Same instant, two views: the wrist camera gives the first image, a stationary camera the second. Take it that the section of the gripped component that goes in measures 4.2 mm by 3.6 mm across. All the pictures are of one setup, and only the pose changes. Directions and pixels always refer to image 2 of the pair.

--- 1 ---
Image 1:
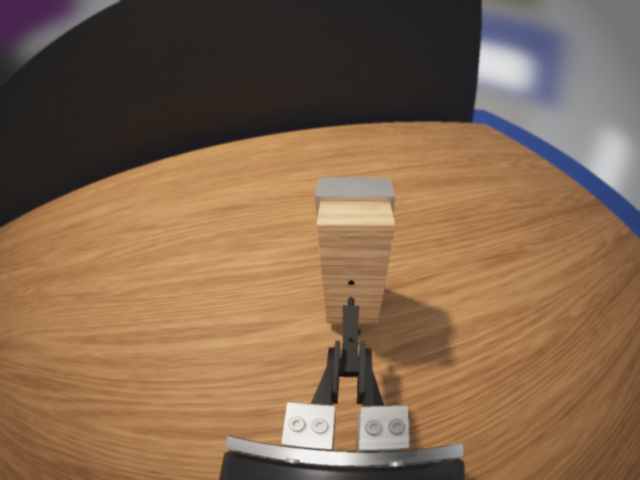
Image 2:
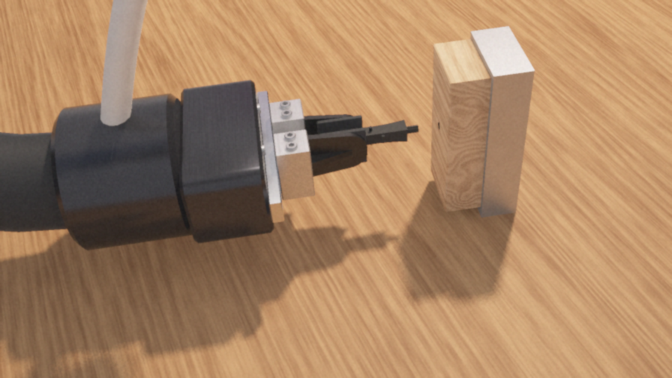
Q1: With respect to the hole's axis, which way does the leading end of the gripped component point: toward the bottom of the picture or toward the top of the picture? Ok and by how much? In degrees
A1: 0.0°
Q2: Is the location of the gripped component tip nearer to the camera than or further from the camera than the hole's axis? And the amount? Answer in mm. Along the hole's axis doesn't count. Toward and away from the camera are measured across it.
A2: 0.0 mm
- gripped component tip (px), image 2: [418, 128]
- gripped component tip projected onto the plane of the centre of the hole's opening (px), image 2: [438, 125]
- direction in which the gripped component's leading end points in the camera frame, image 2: [0.99, -0.14, 0.05]

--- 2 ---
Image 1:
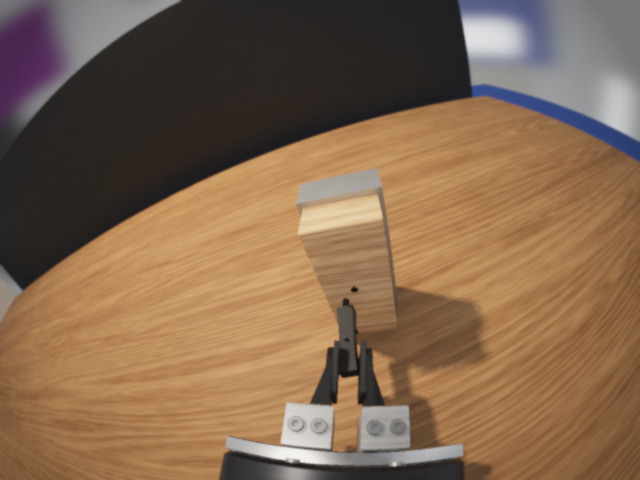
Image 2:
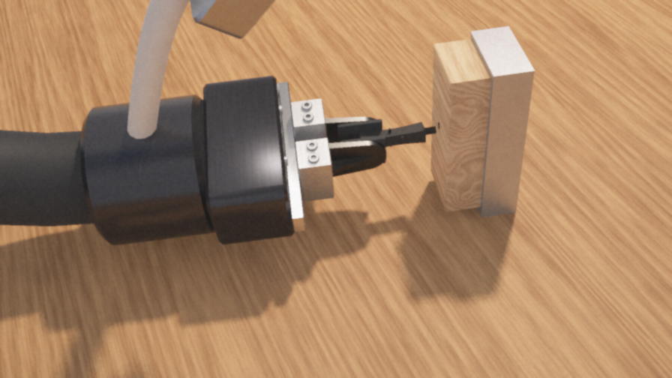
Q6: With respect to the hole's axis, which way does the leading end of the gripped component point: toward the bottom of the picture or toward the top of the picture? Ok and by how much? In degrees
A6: 1.2° up
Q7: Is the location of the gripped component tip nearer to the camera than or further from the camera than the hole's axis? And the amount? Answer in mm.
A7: 9.4 mm further
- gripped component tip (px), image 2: [435, 130]
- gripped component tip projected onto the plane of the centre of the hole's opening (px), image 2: [436, 130]
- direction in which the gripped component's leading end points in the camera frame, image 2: [0.98, -0.17, 0.09]
